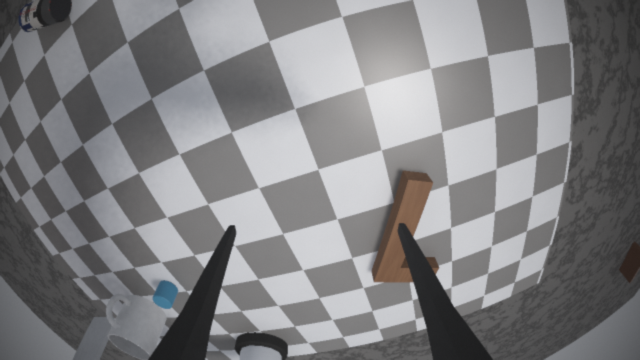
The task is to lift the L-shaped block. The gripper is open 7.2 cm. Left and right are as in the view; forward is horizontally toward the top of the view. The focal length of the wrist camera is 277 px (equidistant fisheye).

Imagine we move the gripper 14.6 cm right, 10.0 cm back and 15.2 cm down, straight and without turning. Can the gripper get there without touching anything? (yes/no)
no

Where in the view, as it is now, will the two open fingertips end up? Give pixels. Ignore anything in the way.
[413, 210] and [467, 207]

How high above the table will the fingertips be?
-2.2 cm
